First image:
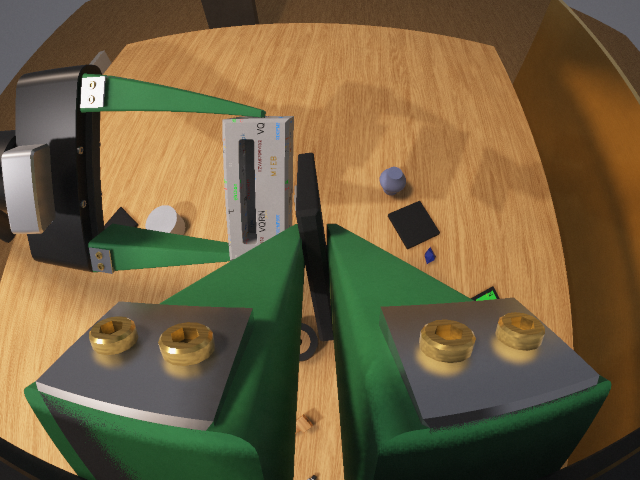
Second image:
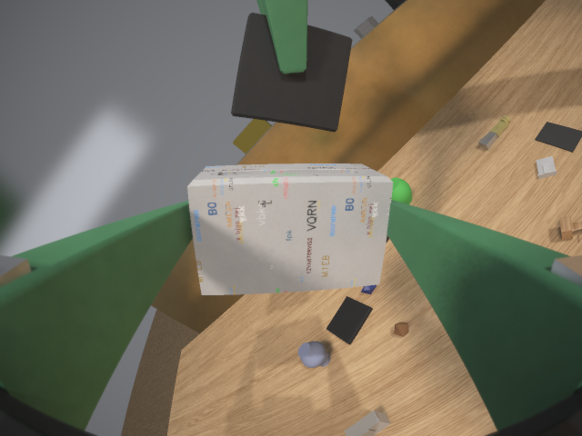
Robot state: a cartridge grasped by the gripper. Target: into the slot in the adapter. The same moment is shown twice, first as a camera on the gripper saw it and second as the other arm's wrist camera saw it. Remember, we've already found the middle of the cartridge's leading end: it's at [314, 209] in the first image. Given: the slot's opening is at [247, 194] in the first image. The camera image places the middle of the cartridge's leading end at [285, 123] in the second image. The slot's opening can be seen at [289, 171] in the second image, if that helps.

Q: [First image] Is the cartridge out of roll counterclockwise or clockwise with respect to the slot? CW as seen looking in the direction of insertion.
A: counterclockwise
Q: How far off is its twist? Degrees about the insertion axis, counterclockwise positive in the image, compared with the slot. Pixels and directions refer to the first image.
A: +9.5
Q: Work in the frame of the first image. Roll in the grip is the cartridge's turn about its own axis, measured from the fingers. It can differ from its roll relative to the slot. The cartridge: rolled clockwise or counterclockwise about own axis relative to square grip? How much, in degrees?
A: counterclockwise, 7.0 deg
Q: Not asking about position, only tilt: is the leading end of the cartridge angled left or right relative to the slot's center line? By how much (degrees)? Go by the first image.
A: left, 4.0 deg
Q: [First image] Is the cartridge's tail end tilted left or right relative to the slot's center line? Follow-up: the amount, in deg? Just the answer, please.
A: right, 4.0 deg
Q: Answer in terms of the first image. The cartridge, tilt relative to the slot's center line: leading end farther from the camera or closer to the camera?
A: closer
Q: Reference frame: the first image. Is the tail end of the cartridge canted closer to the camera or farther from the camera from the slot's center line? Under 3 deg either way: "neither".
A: farther
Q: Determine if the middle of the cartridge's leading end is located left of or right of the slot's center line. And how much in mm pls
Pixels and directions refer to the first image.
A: right, 33 mm
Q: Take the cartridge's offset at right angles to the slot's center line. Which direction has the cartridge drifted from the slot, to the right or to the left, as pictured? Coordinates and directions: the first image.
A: It has drifted to the right.
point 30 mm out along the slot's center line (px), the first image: [235, 213]
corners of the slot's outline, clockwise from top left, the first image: [238, 139], [254, 139], [257, 244], [243, 244]
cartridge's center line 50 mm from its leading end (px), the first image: [319, 280]
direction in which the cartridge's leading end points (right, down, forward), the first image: [-0.05, -0.54, 0.84]
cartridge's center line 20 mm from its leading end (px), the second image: [291, 85]
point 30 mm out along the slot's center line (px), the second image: [289, 96]
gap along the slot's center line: 19 mm
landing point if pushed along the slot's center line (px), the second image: [285, 159]
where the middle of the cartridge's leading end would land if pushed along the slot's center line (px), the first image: [313, 198]
